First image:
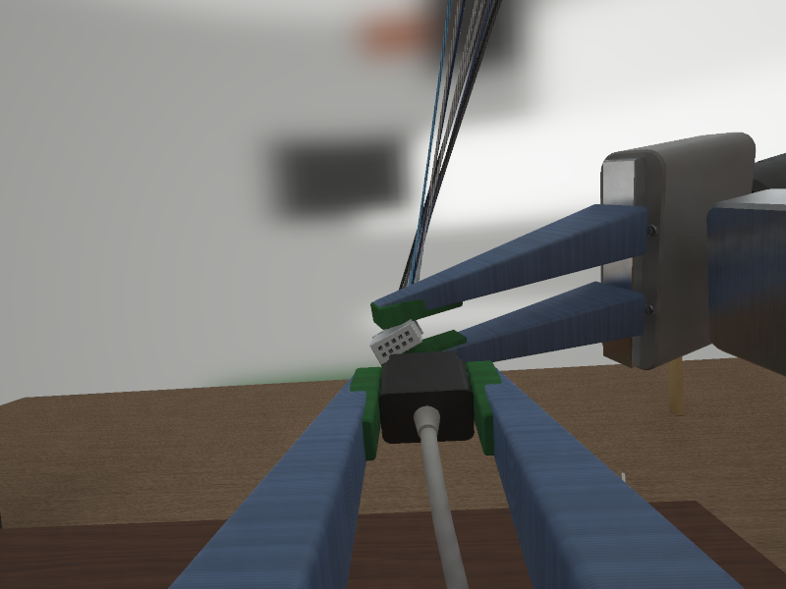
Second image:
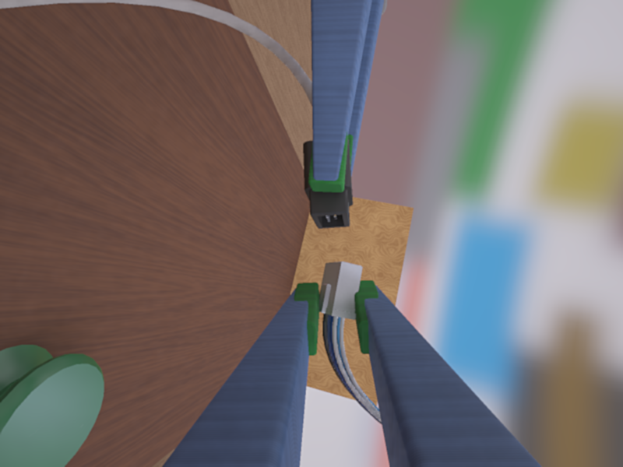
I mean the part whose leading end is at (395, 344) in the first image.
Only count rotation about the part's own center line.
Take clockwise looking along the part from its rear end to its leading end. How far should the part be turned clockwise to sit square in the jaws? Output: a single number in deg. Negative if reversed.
-22
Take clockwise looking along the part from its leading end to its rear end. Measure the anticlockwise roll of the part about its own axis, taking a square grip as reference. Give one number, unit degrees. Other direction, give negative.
22
